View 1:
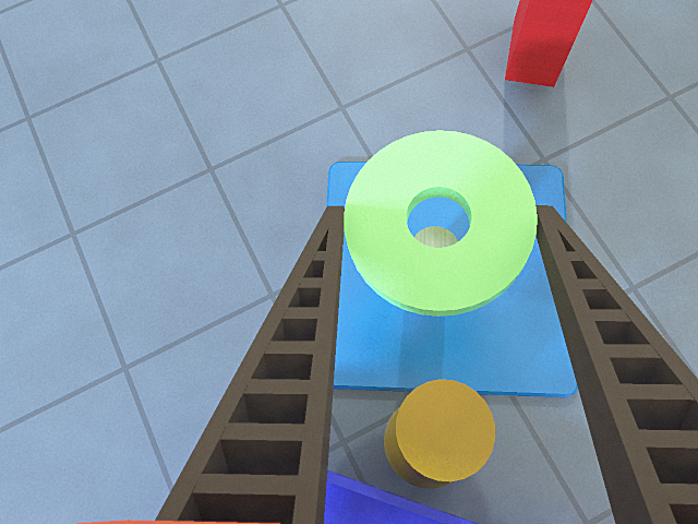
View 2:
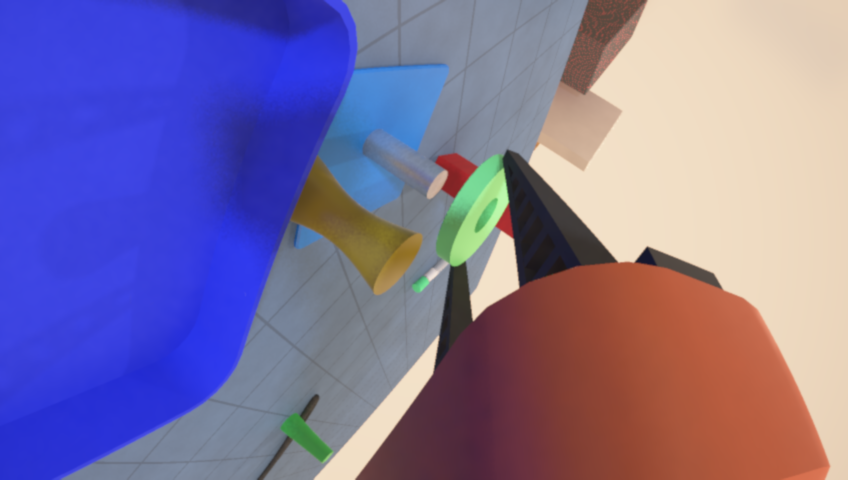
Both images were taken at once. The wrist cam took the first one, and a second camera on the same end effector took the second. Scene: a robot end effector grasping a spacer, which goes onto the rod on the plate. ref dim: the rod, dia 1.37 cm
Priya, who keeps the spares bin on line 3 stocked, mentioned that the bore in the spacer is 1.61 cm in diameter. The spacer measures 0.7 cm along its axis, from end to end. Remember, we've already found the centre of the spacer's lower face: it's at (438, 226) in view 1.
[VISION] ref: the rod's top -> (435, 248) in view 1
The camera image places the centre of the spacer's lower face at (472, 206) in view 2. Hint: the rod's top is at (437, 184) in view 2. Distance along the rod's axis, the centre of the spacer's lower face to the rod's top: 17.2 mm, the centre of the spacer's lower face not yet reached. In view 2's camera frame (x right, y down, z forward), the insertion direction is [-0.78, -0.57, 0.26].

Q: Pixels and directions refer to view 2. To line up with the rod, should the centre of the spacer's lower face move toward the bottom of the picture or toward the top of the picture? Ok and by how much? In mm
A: 1 mm down
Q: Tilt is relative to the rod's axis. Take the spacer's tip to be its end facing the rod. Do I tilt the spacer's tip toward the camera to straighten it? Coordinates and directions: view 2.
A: Yes.
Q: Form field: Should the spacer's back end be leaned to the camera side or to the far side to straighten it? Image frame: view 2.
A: The back end should be leaned 4° to the far side.
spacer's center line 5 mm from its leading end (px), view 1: (438, 219)
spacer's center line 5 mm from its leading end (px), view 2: (482, 213)
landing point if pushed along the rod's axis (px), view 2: (437, 183)
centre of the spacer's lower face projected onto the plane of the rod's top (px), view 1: (432, 248)
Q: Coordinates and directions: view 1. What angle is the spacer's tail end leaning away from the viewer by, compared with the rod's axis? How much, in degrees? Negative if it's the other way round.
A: -3
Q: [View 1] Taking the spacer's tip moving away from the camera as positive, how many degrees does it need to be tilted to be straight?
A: -3°
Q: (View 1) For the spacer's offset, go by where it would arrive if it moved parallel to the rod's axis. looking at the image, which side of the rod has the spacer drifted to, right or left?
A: left
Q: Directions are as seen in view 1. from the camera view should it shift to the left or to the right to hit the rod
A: to the right
